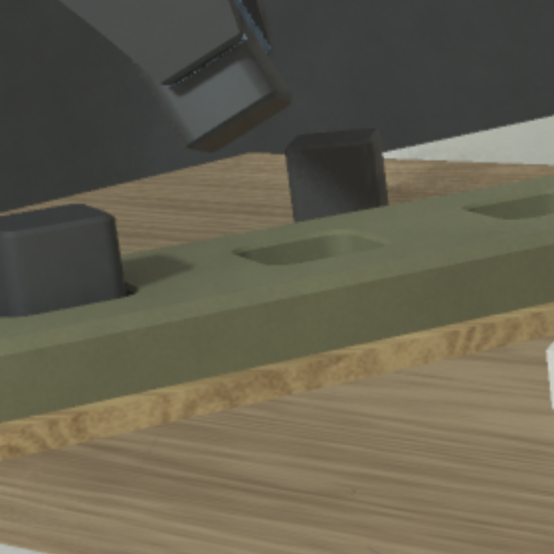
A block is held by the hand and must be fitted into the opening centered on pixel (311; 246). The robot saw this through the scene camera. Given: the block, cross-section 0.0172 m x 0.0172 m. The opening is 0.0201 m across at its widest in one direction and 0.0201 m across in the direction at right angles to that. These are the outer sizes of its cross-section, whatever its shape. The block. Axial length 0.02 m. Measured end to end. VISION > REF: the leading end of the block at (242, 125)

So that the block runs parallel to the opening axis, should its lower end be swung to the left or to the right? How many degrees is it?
Left, 24°
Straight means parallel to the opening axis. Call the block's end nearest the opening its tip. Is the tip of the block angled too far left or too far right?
Too far right
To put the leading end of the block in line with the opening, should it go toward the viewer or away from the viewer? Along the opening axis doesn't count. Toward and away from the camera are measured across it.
Toward
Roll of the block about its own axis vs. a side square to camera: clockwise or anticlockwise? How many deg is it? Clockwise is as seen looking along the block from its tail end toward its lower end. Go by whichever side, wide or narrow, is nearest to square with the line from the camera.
Clockwise, 9°
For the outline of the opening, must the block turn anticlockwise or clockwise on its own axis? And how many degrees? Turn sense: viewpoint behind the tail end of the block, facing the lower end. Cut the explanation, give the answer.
Anticlockwise, 30°
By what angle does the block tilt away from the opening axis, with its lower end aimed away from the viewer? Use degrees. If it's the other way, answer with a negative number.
-17
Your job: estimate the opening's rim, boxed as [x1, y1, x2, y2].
[227, 228, 396, 266]
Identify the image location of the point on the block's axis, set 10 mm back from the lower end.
(209, 72)
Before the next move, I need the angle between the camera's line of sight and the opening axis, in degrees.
79°
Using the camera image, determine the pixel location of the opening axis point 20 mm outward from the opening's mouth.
(295, 121)
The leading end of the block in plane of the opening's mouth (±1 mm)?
No
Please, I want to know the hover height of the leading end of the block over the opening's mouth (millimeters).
18.3 mm
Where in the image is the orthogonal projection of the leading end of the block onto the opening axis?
(296, 132)
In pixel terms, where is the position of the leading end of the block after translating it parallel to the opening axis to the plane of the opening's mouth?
(257, 236)
